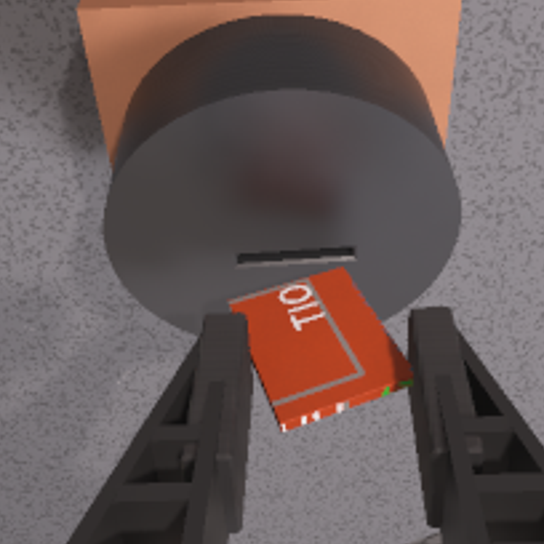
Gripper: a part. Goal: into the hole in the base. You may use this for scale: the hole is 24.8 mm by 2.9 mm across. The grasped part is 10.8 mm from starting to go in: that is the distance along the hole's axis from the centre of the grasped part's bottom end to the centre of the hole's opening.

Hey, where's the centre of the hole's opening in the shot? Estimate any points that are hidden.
[295, 257]
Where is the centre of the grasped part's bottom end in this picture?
[287, 286]
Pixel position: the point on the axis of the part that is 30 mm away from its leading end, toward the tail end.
[346, 394]
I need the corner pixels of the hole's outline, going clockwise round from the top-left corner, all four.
[236, 256], [353, 248], [353, 258], [237, 266]
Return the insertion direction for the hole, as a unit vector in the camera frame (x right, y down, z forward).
[-0.08, -0.57, 0.82]
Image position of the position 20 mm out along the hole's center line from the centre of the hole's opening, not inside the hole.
[301, 335]
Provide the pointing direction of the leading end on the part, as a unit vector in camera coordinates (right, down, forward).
[-0.36, -0.37, 0.86]
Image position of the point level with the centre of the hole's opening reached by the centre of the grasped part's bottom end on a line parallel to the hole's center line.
[284, 246]
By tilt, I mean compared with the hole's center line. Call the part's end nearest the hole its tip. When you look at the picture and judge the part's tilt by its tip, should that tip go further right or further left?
The tip should go further right.
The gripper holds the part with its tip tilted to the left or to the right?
The tip is tilted to the left.
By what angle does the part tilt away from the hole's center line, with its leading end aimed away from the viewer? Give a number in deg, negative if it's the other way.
11
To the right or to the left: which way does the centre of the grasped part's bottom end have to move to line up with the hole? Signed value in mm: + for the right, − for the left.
2.1
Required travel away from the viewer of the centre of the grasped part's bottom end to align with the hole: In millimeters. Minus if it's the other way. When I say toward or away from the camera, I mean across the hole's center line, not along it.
3.4
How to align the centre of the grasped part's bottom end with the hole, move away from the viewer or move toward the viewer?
Away
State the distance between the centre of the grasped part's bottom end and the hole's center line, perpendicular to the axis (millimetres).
4.0 mm
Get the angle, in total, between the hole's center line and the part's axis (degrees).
20°
